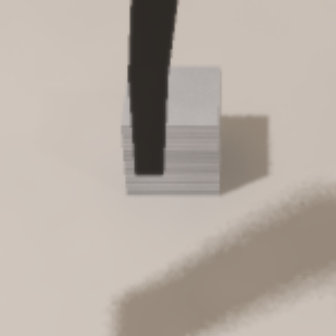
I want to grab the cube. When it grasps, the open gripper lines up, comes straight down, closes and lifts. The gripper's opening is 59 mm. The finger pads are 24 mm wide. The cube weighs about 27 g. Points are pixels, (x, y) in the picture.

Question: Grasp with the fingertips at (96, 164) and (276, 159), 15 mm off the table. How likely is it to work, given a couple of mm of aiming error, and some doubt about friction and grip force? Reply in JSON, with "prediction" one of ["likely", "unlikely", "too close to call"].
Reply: {"prediction": "likely"}
